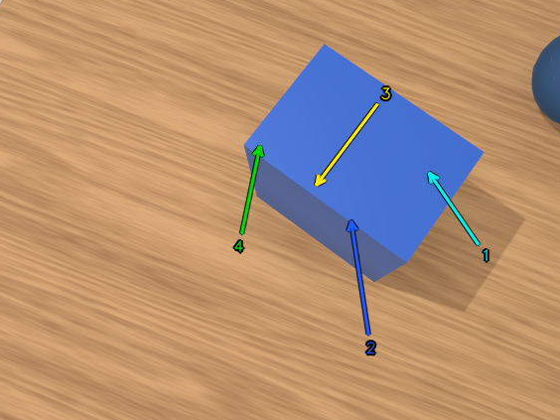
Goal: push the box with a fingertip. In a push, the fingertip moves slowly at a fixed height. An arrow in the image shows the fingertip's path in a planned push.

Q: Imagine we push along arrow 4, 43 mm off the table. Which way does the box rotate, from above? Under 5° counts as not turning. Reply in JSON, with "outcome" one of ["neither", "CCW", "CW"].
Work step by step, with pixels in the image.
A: The push goes from (241, 233) to (259, 146).
In the image, it goes mostly up.
The center of mass is at (352, 177).
The push's line passes left of the center of mass.
Pushing up, left of the center of mass, turns it clockwise.
Answer: {"outcome": "CW"}
